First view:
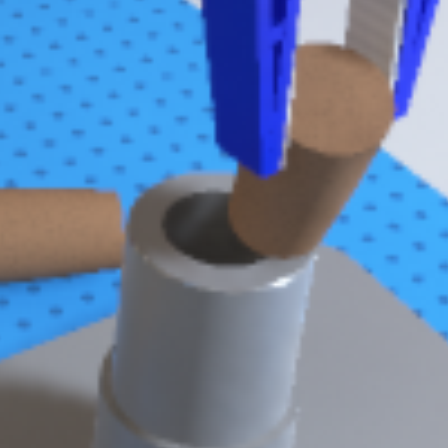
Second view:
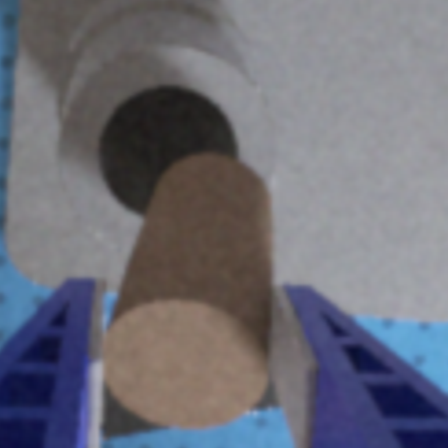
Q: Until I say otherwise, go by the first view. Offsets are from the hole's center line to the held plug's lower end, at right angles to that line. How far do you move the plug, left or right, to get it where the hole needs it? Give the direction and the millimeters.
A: 9.0 mm left
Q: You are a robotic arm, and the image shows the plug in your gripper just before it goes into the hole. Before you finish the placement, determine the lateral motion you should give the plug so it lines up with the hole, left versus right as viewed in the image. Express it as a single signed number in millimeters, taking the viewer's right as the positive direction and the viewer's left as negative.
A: -9.0 mm
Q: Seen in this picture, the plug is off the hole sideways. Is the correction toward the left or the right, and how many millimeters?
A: Toward the left, 9.0 mm
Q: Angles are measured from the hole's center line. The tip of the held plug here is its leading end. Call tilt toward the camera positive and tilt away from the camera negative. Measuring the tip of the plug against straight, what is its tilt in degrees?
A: -19°
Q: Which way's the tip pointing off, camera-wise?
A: Away from the camera.
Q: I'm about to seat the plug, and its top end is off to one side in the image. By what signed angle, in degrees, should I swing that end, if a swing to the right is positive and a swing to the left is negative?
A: -8°
